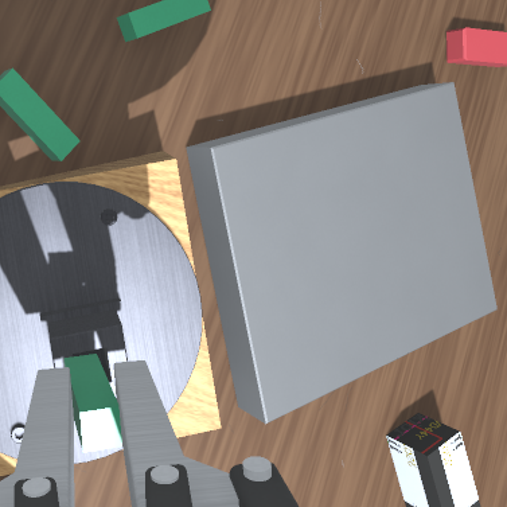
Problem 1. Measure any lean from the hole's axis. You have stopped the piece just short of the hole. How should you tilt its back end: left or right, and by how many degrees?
Left, 4°
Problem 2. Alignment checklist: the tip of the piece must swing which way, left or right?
right
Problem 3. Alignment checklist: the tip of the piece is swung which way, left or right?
left
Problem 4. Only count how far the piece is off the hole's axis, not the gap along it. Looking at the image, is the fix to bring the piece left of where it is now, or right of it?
The fix is to bring it right.
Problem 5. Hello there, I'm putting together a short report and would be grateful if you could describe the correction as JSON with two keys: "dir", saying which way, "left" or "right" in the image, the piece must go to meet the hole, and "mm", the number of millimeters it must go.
{"dir": "right", "mm": 3.0}
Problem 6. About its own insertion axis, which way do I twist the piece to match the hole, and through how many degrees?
Counterclockwise, through 5 degrees.
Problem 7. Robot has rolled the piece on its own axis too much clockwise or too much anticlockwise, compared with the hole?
clockwise
